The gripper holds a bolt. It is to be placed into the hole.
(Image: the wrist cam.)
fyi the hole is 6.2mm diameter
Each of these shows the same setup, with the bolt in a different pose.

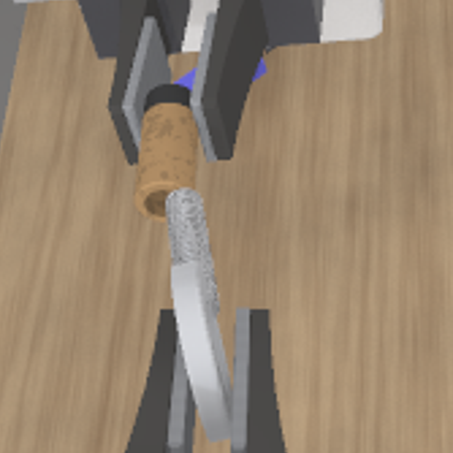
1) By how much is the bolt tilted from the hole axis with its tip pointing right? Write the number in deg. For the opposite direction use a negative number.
-7

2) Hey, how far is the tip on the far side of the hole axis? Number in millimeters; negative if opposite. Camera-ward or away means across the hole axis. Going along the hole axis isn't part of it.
-1

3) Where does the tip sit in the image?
(183, 202)

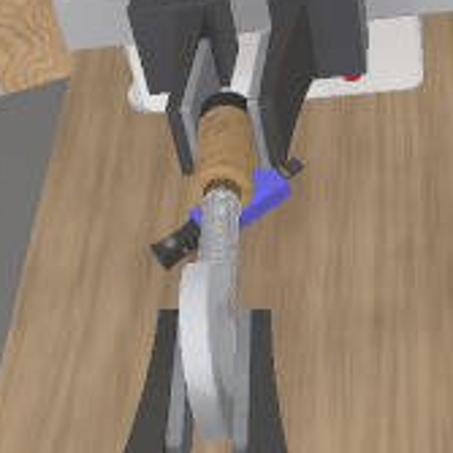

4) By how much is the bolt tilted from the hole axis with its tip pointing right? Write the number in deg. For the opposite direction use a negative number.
0

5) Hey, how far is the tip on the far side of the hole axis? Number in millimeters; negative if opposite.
0

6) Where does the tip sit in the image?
(221, 202)

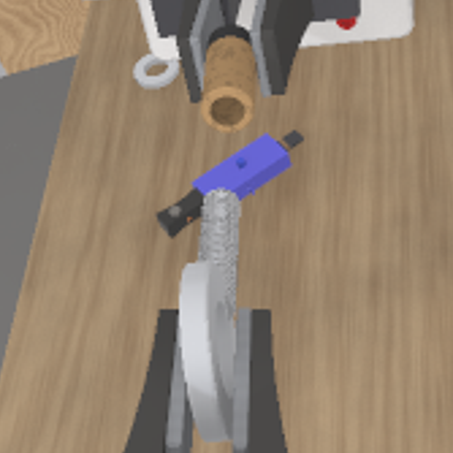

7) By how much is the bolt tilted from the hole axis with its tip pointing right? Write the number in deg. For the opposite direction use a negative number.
0

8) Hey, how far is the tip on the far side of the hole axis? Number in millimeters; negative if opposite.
0

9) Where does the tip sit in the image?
(221, 202)

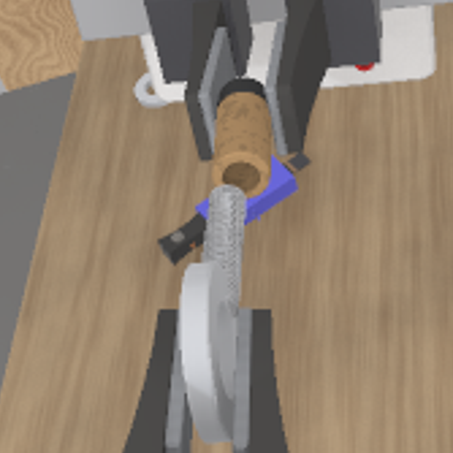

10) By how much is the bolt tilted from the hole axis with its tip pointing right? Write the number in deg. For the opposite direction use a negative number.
1

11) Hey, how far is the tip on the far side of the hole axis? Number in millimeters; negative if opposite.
0

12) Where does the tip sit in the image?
(227, 198)

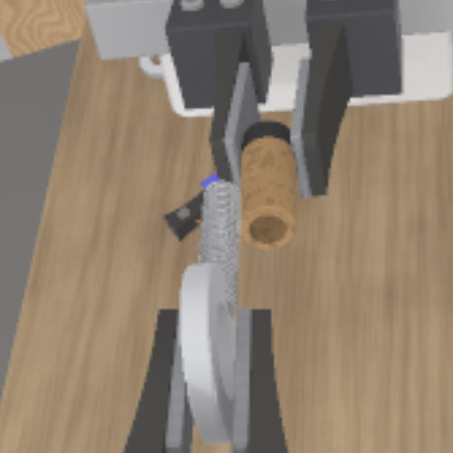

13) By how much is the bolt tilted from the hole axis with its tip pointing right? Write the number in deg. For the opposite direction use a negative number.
0

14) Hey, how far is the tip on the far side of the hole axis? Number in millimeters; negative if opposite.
-8

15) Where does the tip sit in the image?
(222, 194)

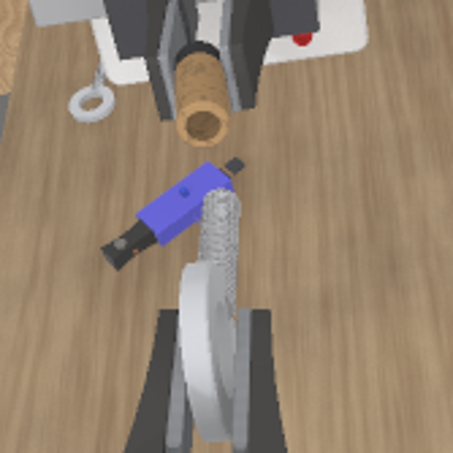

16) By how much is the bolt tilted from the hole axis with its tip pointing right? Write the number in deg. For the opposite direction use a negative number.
5

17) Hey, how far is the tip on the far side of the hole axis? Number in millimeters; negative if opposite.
-1

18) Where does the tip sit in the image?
(221, 202)

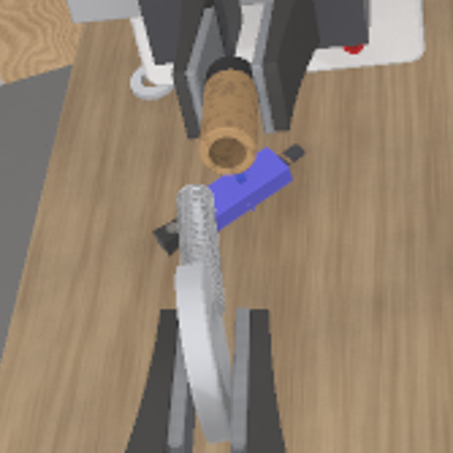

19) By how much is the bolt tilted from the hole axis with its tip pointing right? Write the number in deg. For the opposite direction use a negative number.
-6

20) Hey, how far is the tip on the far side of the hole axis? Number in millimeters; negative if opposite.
2

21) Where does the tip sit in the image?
(195, 197)
